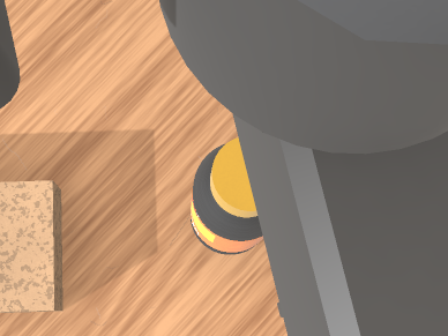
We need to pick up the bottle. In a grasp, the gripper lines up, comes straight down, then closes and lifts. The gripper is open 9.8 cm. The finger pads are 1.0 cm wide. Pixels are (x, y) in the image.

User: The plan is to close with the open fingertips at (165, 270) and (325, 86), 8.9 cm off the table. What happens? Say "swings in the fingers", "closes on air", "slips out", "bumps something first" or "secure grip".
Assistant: secure grip
